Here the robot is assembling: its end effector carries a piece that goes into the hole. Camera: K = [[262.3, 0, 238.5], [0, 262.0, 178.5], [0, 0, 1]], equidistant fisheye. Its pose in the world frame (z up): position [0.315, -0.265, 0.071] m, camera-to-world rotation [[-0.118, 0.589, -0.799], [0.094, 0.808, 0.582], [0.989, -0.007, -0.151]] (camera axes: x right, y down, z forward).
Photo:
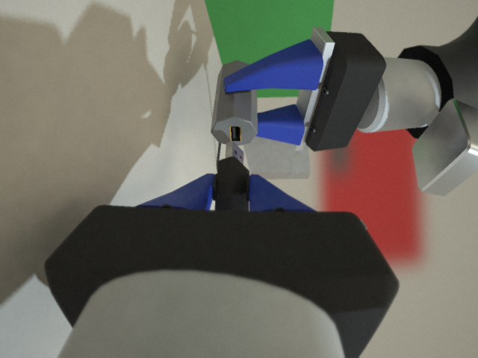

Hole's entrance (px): (235, 134)
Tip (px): (235, 147)
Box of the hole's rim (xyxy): [230, 126, 240, 141]
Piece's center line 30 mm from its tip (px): (232, 196)
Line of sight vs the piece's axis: 54 deg
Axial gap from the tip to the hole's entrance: 6.7 mm
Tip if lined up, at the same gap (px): (235, 143)
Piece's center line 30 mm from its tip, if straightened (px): (232, 196)
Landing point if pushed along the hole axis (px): (235, 137)

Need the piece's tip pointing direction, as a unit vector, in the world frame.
[-0.91, -0.41, -0.04]

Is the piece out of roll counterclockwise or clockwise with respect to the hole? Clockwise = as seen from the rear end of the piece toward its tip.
Counterclockwise

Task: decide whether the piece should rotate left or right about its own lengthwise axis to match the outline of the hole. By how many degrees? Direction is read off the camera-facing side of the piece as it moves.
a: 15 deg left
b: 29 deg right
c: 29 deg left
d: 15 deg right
b

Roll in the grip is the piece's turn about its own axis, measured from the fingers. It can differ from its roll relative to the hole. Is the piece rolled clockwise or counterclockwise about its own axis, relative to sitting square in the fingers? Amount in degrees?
Counterclockwise, 29 deg

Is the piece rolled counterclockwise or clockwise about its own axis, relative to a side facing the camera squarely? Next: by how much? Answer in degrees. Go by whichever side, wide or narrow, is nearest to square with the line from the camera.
Counterclockwise, 32 deg

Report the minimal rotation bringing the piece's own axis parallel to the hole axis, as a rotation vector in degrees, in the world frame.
[0, 0, 0]

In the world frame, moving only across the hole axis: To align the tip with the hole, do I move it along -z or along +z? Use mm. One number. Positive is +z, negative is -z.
0.5

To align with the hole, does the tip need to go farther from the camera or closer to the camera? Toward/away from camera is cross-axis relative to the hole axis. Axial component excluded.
Closer

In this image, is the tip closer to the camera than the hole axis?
No
